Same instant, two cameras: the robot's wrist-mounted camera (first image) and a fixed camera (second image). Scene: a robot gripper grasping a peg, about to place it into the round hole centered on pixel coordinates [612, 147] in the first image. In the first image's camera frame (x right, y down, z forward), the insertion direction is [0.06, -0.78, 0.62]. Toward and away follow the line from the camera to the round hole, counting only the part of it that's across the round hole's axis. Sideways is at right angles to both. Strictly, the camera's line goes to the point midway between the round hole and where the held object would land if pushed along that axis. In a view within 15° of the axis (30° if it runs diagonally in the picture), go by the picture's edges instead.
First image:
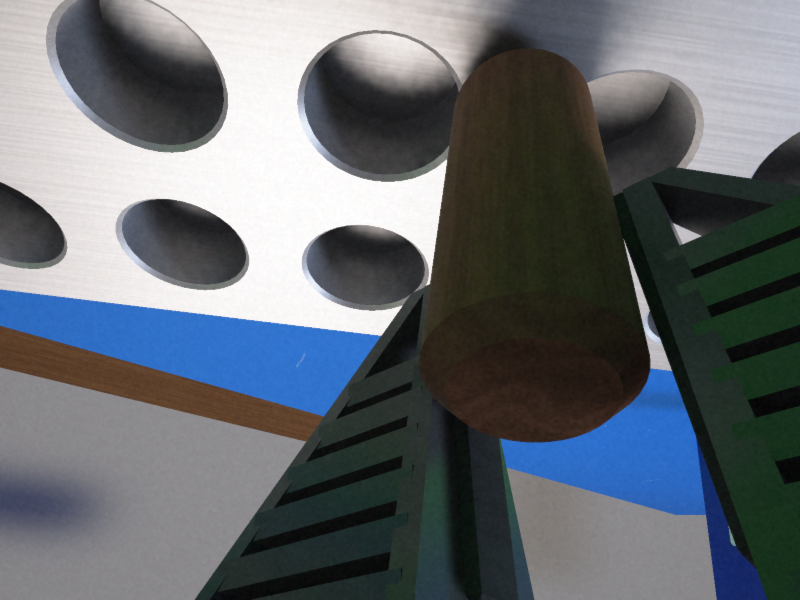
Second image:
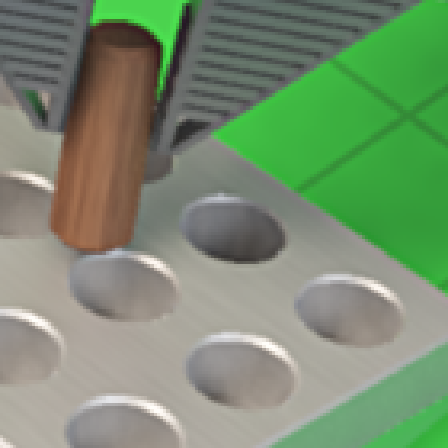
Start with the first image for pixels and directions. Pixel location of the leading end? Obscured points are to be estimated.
(520, 109)
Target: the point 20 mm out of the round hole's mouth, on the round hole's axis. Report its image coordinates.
(648, 274)
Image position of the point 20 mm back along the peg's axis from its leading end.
(524, 217)
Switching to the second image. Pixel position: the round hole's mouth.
(124, 286)
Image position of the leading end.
(89, 237)
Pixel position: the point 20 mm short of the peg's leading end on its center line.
(106, 134)
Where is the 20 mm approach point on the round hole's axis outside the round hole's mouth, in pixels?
(141, 189)
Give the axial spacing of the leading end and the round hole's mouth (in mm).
1 mm
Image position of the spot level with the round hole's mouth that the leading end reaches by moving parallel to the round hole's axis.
(89, 241)
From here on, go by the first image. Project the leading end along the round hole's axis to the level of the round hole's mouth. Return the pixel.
(520, 105)
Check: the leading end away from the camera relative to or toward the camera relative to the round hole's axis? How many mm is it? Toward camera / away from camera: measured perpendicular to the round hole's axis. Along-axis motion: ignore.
toward, 9 mm
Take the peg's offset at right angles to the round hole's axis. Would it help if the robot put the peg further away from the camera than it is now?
Yes
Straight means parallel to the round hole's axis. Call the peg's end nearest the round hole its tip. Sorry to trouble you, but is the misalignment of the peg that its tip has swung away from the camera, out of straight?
Yes
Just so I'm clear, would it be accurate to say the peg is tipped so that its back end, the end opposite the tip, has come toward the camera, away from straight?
Yes
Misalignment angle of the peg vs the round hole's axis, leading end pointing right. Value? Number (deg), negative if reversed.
+1.4
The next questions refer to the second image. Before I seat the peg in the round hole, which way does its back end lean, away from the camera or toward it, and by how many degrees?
Away from the camera, by 7.1 degrees.
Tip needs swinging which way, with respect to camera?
Away from the camera.
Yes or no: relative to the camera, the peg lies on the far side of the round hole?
Yes
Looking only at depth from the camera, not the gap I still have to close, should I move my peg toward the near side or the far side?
Toward the near side.
